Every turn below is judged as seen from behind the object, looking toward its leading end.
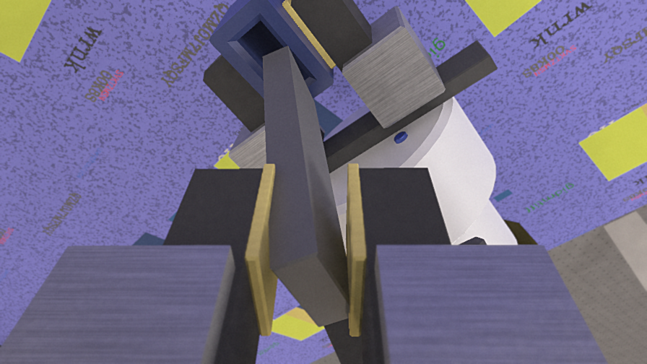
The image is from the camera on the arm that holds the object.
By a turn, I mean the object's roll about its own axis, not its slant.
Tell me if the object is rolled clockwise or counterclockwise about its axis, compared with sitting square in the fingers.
Counterclockwise
